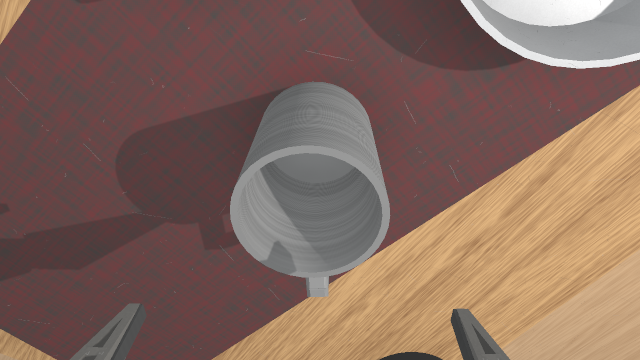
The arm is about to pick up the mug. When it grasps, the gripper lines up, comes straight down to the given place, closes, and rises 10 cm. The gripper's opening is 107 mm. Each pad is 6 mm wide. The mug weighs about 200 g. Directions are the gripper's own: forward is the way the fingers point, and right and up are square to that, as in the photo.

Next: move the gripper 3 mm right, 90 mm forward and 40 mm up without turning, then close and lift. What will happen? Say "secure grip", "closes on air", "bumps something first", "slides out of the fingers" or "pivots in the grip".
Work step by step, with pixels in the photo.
Open fingertips: (205, 112) and (421, 113)
Their height above the table: 52 mm
Way in: clear.
The fingers overlap it by 40 mm from their tips.
They meet a corner or a slope.
That's too steep for friction to hold.
Answer: slides out of the fingers
